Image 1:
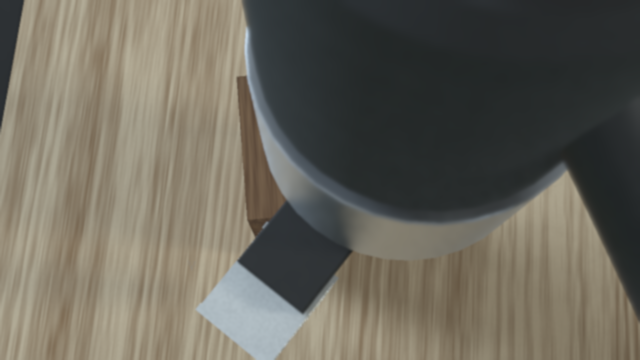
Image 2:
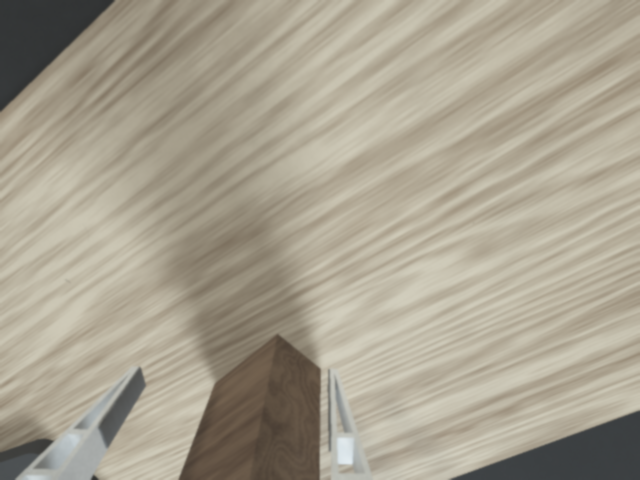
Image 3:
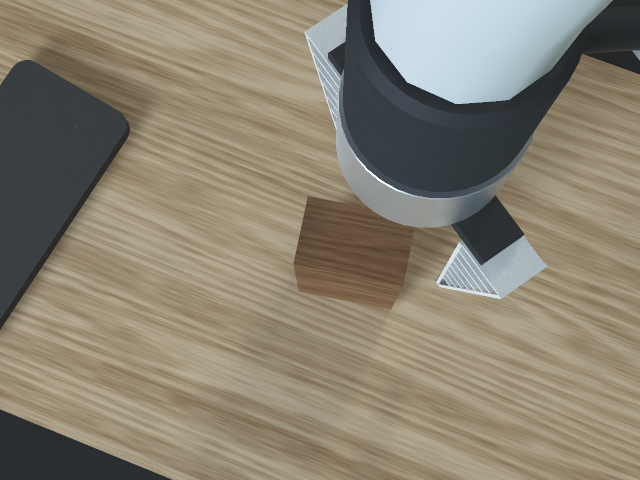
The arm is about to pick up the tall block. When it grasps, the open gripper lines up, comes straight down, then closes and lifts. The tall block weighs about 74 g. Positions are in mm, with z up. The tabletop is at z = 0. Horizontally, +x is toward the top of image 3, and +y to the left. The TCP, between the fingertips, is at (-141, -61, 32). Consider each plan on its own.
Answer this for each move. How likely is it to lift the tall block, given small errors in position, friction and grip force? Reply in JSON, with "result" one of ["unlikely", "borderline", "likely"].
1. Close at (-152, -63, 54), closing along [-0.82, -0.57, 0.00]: {"result": "unlikely"}
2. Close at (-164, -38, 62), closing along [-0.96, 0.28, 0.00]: {"result": "likely"}
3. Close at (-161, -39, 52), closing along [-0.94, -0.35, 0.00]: {"result": "likely"}
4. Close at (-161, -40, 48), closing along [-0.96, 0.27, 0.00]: {"result": "likely"}
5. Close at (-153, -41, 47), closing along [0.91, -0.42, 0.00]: {"result": "likely"}
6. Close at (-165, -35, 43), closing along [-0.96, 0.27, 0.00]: {"result": "likely"}
